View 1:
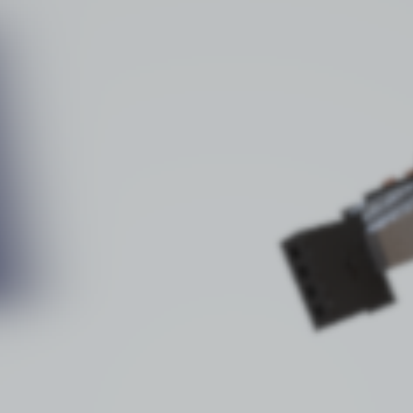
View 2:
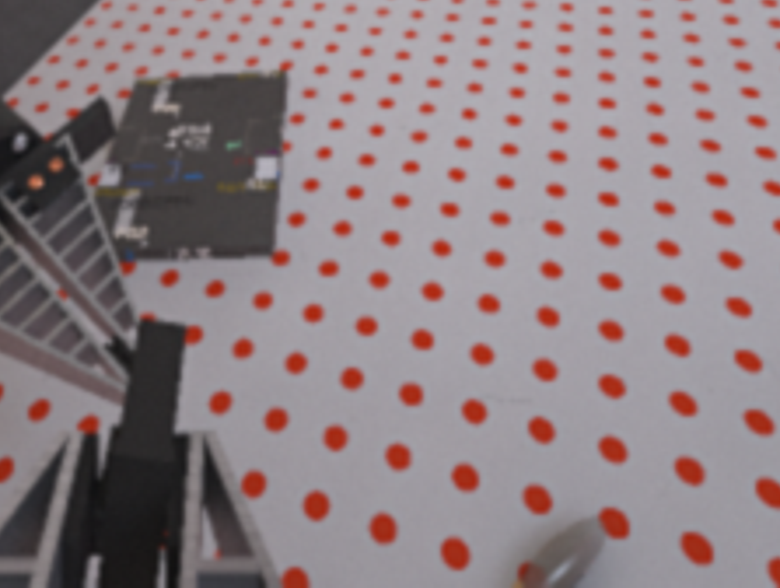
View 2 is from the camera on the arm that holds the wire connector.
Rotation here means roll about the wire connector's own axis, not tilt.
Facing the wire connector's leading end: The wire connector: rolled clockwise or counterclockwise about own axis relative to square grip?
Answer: counterclockwise
